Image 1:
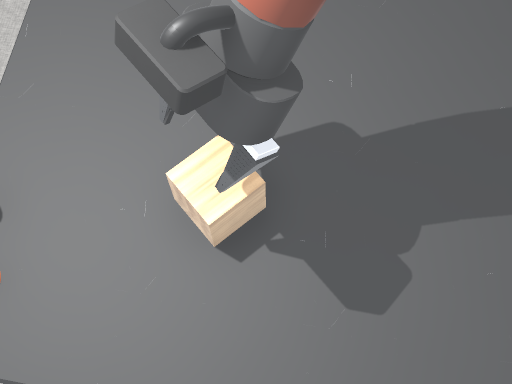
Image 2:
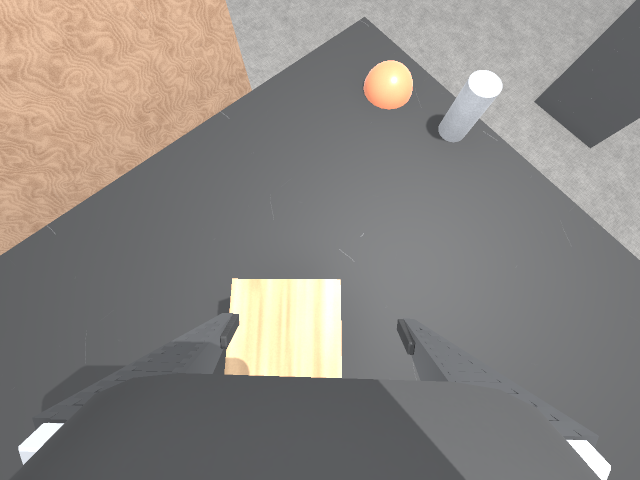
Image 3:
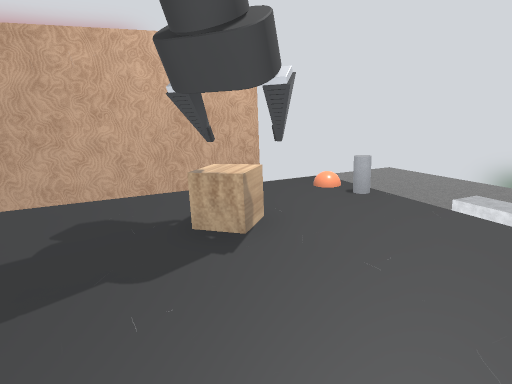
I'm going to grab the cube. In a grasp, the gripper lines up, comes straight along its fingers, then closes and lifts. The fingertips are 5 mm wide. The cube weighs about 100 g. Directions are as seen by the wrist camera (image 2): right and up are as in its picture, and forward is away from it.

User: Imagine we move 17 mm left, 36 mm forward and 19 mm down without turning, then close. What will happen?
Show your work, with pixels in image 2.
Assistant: Open fingertips: (227, 335) and (347, 339)
Their height above the table: 42 mm
Way in: clear.
The fingers overlap it by 17 mm from their tips.
Width at the pads: 55 mm
Once gripped, the pads press on it head-on.
Weight: about 100 g
Center of mass: (289, 332)
The pads can hold that.
Answer: It's held firmly, and lifts cleanly.
